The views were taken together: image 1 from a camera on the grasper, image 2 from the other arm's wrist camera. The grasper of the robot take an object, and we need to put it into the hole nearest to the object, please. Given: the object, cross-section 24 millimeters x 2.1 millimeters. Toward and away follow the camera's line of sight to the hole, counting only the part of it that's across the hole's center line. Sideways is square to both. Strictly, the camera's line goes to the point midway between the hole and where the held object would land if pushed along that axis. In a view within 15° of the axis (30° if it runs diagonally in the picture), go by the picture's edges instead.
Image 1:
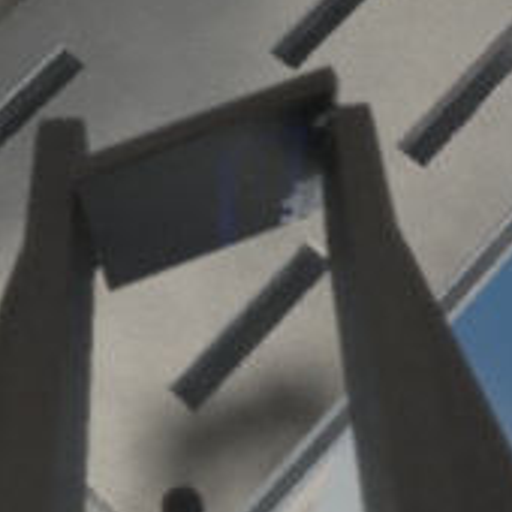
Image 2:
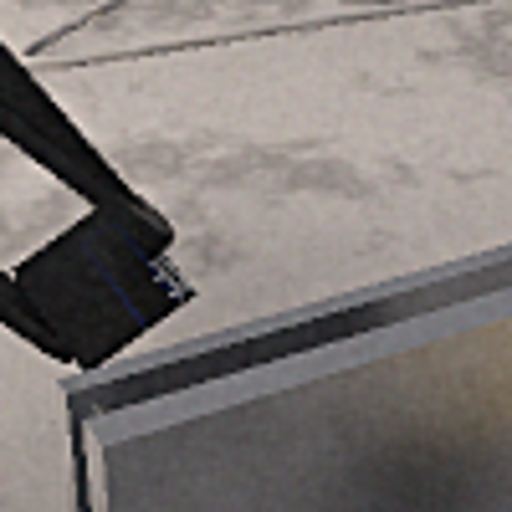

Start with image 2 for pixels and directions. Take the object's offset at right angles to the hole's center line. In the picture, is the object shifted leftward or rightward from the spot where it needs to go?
It's shifted leftward.
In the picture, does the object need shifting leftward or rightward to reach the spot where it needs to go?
It needs shifting rightward.
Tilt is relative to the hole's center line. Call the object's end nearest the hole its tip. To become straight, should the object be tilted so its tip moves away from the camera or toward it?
It should be tilted so its tip moves toward the camera.
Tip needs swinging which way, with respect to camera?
Toward the camera.
